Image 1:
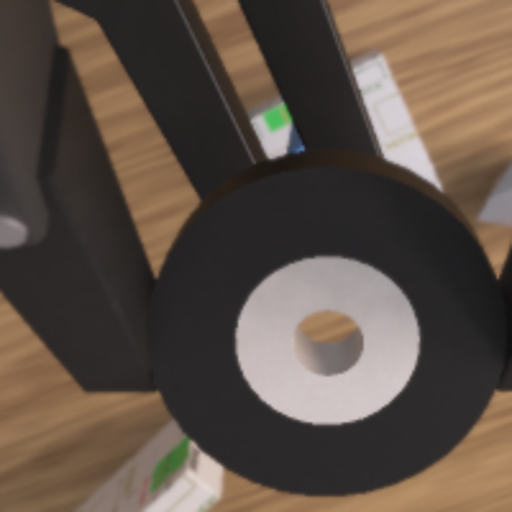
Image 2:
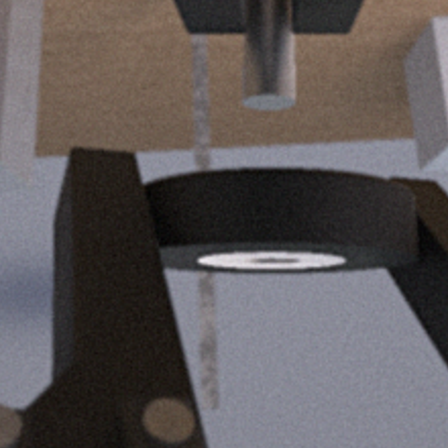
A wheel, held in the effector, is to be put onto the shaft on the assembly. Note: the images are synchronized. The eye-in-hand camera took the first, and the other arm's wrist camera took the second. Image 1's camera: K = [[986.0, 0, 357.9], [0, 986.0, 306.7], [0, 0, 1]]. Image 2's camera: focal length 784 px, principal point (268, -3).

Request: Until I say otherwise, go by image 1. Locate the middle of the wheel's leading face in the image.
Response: (327, 312)

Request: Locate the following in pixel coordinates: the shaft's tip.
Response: (317, 260)

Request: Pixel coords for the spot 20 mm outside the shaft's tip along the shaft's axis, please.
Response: (315, 313)

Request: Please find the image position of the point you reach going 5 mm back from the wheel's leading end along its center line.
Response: (327, 327)

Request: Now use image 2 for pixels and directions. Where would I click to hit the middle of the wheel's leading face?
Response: (271, 195)

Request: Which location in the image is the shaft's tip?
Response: (268, 102)

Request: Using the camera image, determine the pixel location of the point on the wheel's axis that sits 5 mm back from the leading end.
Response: (271, 228)

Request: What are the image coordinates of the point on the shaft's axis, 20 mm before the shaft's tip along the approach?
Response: (268, 231)

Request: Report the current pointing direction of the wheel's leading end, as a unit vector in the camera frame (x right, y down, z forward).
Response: [0.00, -0.91, 0.41]

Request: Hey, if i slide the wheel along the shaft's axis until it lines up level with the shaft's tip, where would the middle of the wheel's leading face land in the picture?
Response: (271, 107)

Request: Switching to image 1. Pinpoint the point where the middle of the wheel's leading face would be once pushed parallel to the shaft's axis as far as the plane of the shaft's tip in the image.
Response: (327, 275)

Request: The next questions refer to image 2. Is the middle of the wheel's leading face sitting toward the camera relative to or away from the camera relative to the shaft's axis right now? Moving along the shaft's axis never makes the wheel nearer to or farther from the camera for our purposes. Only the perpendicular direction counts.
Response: Away

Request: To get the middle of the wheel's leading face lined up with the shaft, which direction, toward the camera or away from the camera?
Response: Toward

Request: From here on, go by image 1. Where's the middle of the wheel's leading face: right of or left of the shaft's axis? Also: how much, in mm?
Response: 1.5 mm right

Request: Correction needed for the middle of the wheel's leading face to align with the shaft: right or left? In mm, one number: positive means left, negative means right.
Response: 1.5
